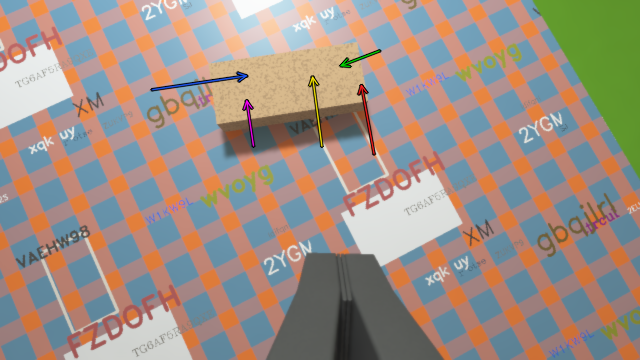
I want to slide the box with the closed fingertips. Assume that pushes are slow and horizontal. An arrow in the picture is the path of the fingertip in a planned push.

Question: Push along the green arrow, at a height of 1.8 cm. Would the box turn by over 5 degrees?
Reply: No
